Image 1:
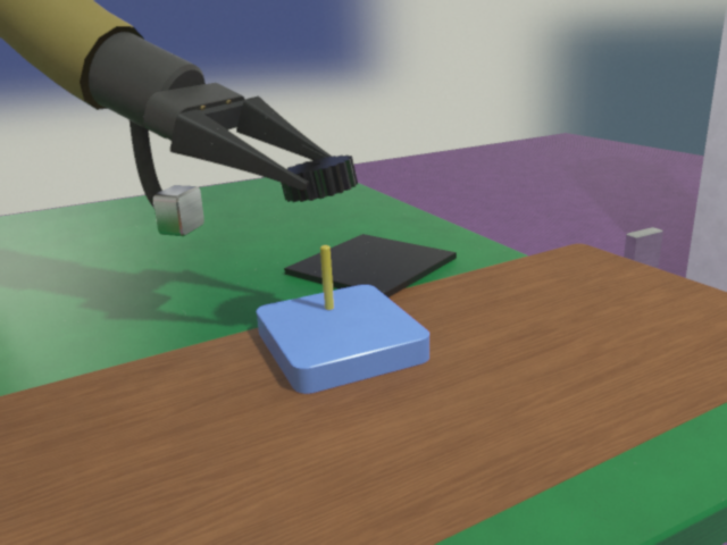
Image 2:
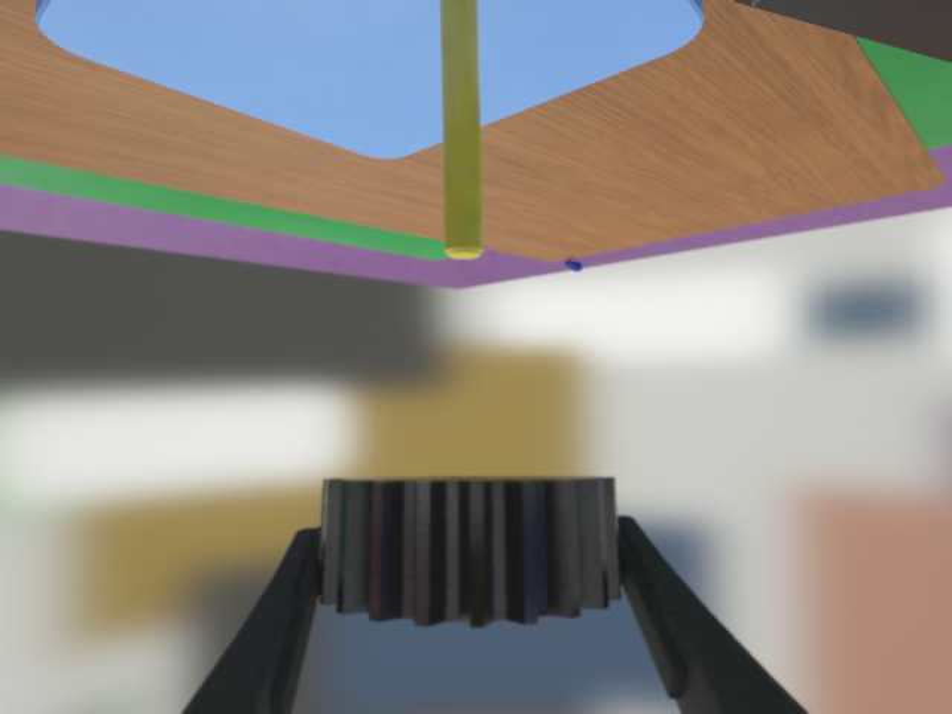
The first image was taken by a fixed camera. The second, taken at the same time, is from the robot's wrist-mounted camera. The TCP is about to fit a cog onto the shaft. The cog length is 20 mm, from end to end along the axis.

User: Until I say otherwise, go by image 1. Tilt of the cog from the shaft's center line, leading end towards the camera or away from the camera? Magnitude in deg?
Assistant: Towards, 3 deg

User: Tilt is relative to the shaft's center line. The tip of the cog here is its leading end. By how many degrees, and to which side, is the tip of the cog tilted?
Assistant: 9° to the right

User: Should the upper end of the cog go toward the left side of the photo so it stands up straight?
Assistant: No
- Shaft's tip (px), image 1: (324, 246)
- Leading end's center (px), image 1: (321, 191)
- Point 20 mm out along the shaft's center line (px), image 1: (323, 221)
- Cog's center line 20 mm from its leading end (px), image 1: (315, 164)
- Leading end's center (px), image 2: (469, 477)
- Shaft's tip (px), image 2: (464, 256)
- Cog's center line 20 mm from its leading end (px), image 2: (470, 586)
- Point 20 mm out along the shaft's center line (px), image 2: (466, 358)
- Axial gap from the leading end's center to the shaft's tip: 43.3 mm
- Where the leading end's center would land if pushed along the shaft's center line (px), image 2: (465, 256)
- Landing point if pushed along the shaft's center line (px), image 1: (325, 246)
